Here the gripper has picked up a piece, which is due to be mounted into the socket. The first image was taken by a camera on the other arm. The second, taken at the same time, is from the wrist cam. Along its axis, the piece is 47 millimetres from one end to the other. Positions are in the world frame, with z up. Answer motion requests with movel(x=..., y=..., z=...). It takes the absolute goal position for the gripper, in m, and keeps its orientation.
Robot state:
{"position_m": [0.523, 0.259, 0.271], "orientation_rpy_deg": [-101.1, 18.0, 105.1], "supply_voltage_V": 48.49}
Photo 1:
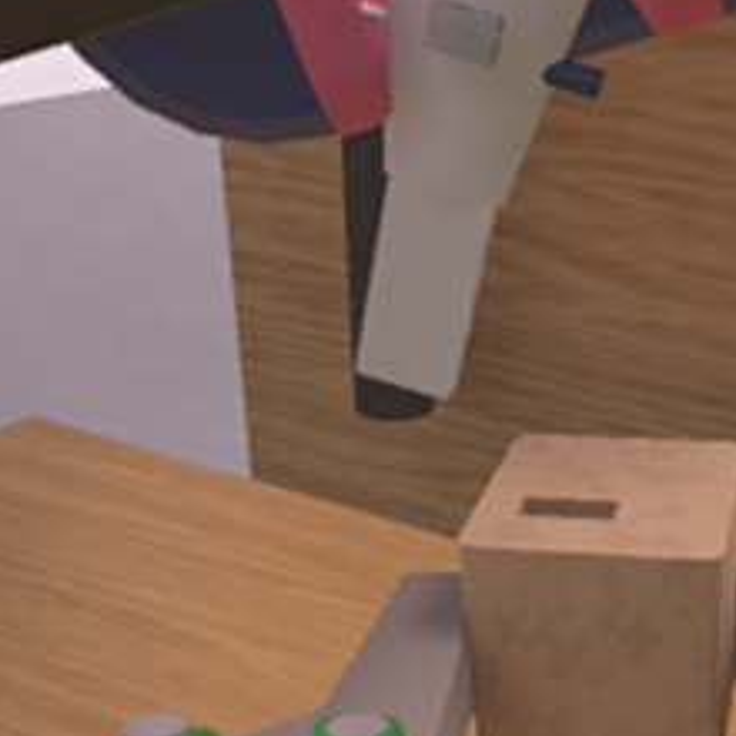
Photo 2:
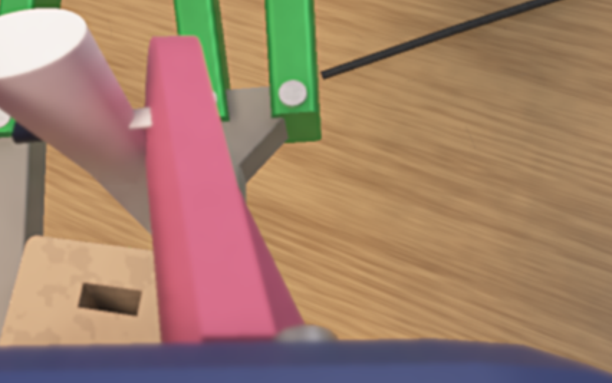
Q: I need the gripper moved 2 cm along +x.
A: movel(x=0.543, y=0.259, z=0.271)
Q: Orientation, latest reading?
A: [-101.1, 18.0, 105.1]
